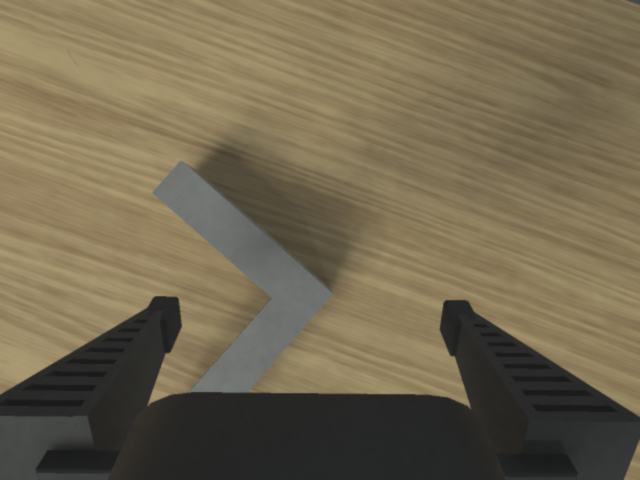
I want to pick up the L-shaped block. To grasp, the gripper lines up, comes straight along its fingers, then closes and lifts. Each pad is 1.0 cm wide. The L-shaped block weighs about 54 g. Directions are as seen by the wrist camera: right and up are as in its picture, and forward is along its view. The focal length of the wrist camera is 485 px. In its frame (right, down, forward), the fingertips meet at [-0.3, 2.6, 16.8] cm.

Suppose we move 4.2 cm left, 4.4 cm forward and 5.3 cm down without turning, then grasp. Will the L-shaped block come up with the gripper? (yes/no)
no
